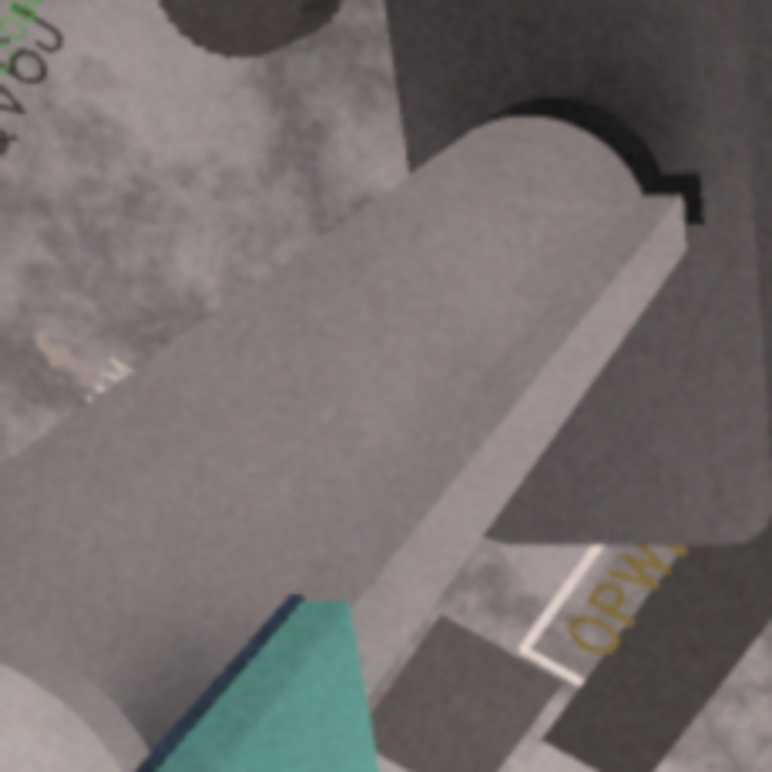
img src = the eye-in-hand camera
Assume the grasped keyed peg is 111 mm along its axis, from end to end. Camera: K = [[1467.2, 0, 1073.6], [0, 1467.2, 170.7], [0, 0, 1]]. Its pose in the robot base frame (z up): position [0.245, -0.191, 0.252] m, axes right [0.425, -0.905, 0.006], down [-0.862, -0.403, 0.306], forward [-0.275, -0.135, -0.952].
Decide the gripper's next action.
It's lined up and straight, so slide it straight in.

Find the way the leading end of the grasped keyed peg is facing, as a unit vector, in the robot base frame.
[0.00, -0.01, -1.00]

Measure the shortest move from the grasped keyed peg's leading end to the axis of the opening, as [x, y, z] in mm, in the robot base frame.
[0.0, 0.0, 0.0]

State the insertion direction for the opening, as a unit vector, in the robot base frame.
[0.00, 0.00, -1.00]

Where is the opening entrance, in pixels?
(562, 199)

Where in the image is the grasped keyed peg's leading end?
(541, 219)

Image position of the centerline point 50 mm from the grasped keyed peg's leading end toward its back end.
(371, 384)

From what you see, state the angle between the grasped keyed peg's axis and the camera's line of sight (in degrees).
27.6 deg

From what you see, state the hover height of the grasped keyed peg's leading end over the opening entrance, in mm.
8.6 mm

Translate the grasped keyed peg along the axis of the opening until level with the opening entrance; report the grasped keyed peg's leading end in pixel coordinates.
(562, 199)

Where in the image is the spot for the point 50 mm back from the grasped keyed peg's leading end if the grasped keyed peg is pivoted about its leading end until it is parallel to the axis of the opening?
(374, 385)
